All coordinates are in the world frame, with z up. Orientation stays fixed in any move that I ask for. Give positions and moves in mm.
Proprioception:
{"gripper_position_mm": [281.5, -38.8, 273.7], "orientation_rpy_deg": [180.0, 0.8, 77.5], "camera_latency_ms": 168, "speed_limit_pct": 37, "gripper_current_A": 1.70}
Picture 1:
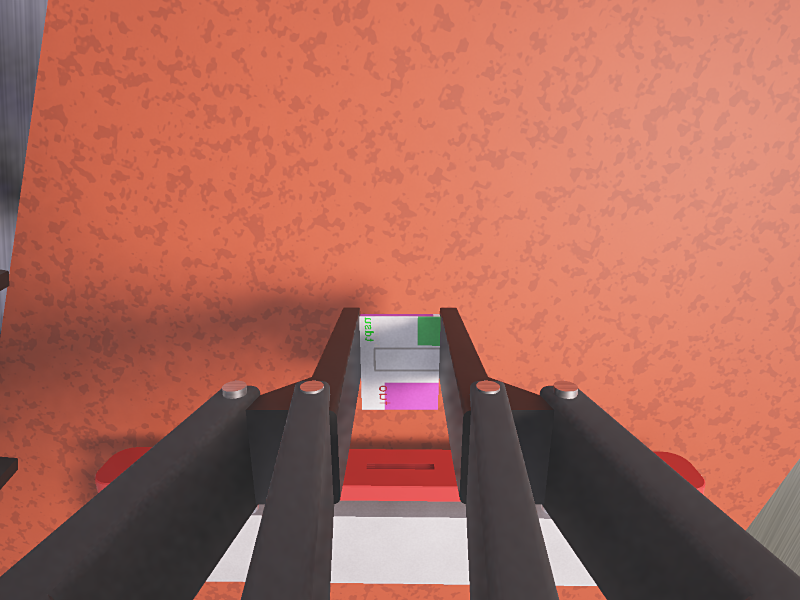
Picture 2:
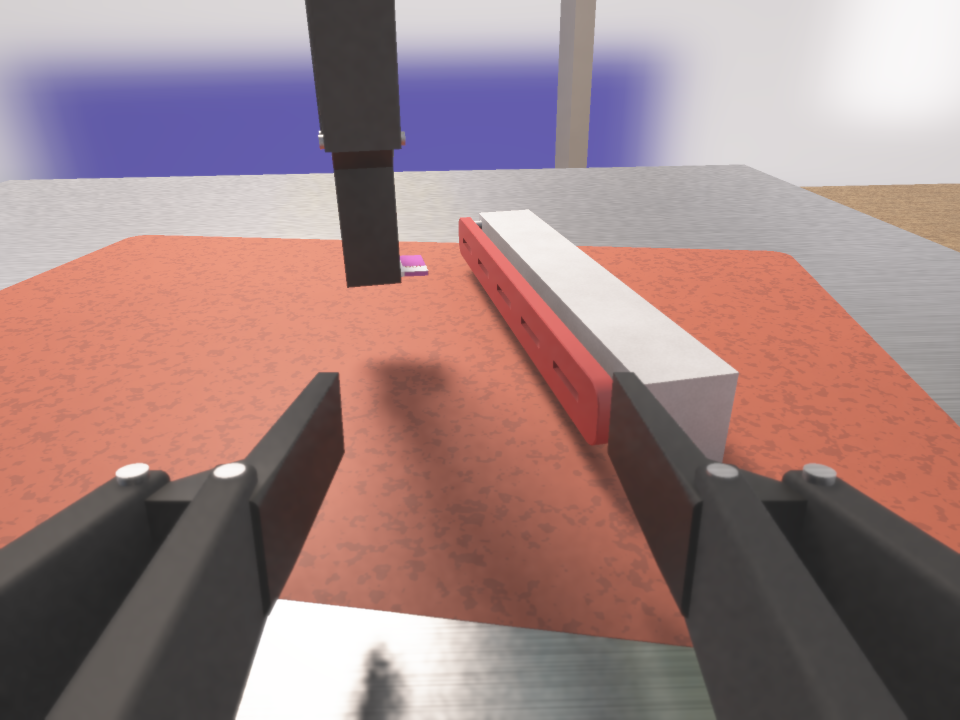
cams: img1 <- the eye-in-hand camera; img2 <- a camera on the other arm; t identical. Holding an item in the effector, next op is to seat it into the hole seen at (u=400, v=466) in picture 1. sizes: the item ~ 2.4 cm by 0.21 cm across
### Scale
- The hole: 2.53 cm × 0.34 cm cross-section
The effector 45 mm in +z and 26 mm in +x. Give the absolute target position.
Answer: [307.5, -38.8, 318.7]

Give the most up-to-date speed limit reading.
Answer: 37%
